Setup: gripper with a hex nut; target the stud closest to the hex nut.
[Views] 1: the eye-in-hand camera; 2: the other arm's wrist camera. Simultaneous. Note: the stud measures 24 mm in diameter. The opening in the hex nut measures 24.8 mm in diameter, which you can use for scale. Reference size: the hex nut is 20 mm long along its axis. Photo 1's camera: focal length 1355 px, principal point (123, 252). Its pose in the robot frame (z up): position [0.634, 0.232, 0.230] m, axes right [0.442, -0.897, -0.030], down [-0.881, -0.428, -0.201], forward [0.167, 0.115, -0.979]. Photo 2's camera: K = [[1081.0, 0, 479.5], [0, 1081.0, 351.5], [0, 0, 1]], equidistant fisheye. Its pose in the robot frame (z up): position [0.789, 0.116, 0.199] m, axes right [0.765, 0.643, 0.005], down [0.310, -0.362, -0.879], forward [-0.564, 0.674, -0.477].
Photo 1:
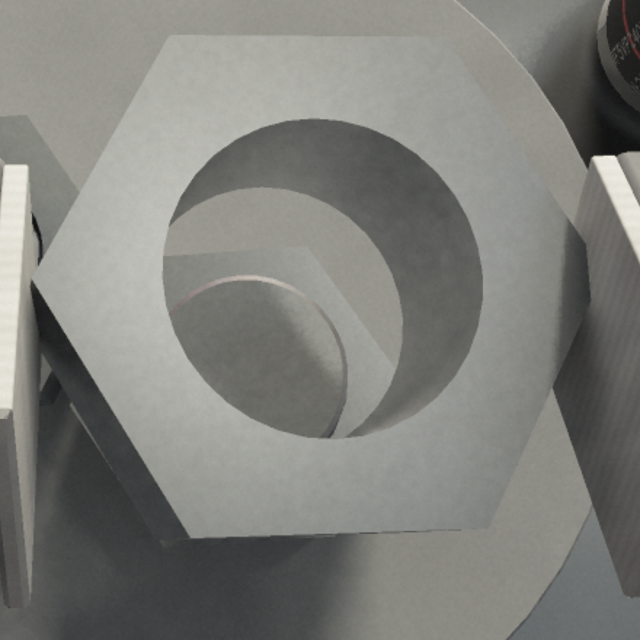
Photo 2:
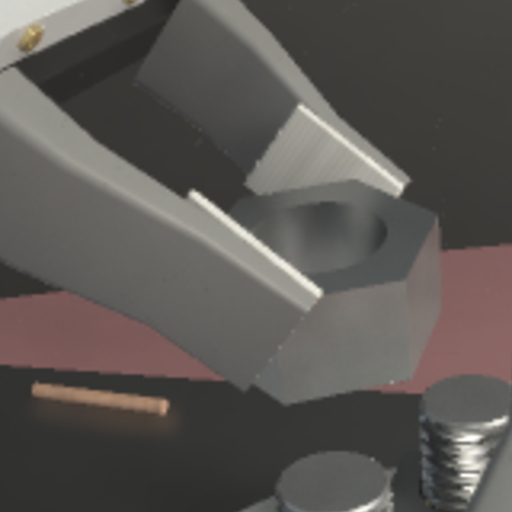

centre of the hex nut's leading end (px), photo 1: (269, 319)
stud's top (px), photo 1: (247, 372)
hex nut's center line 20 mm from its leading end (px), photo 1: (323, 275)
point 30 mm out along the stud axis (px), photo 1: (267, 336)
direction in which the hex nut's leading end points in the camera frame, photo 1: [-0.10, 0.22, 0.97]
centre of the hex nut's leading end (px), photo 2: (326, 332)
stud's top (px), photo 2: (332, 481)
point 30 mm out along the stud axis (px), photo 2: (322, 349)
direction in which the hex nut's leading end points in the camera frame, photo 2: [0.01, 0.81, 0.59]
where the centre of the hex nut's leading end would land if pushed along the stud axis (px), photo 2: (337, 481)
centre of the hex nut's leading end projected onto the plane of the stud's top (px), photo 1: (247, 364)
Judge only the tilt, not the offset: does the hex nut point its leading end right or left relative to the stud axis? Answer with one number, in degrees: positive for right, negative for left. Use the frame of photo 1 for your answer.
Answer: -8
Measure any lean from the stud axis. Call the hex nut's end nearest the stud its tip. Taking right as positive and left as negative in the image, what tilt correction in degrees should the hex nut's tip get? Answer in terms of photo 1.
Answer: 8°
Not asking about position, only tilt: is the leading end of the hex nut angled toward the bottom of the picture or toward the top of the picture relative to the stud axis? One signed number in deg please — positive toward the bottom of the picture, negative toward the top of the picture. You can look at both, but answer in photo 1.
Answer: 1
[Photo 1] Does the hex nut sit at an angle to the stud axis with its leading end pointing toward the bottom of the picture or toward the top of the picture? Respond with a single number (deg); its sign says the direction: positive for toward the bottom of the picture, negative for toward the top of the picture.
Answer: 1
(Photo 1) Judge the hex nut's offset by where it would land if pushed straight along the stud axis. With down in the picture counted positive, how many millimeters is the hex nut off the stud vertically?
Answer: -1.0 mm
